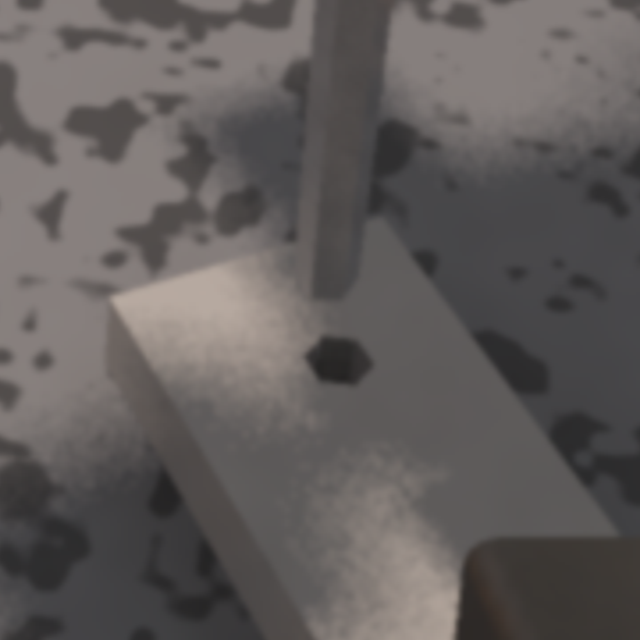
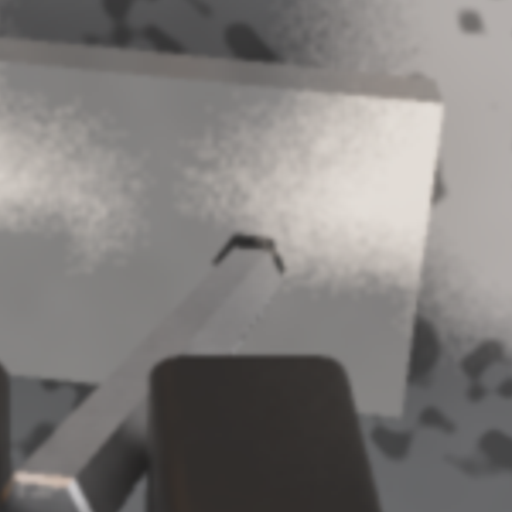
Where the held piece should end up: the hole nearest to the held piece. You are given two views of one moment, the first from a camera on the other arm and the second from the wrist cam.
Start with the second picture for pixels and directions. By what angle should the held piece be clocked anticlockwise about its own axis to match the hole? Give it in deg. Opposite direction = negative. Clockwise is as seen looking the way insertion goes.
-4

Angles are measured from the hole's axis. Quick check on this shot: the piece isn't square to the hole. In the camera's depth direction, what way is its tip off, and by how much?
Away from the camera, 9°

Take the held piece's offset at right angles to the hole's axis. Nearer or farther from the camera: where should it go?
farther

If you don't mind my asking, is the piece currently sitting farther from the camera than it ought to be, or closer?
closer

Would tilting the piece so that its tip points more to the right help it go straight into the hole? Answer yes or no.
no
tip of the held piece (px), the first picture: (325, 279)
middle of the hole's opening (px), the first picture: (338, 360)
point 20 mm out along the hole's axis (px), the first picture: (376, 179)
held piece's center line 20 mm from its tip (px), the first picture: (341, 118)
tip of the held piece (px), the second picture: (250, 277)
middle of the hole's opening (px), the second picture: (249, 265)
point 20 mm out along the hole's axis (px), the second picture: (243, 362)
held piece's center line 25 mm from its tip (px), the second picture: (191, 347)
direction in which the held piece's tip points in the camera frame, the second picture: [0.23, -0.12, 0.97]
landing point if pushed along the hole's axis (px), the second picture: (253, 232)
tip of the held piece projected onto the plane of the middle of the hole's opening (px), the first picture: (308, 369)

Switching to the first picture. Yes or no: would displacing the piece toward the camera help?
No
